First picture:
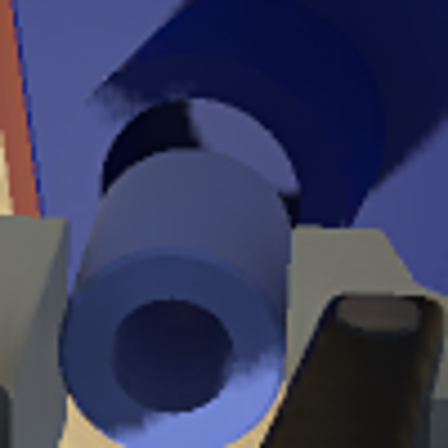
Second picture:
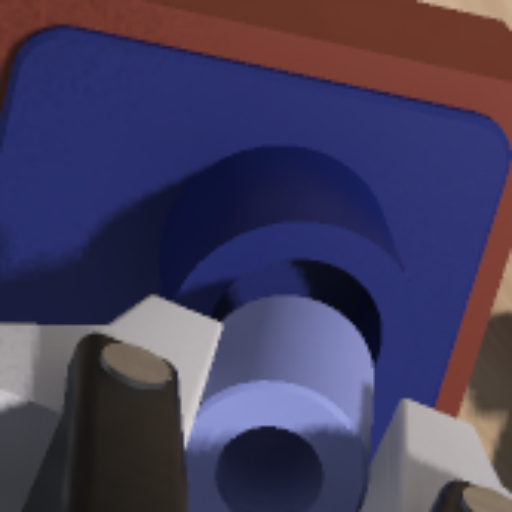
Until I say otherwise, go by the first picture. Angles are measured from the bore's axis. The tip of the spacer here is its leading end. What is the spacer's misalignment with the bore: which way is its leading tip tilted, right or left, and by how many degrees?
Left, 11 degrees
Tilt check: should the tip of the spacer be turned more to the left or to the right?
right
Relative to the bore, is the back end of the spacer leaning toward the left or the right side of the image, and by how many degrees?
Toward the right side, 11 degrees
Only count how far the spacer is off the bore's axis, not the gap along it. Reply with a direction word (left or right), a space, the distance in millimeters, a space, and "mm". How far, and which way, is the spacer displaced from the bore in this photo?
right 1.7 mm
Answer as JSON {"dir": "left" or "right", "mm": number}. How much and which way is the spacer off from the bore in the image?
{"dir": "right", "mm": 1.7}
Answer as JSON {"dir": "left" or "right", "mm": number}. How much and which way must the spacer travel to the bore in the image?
{"dir": "left", "mm": 1.7}
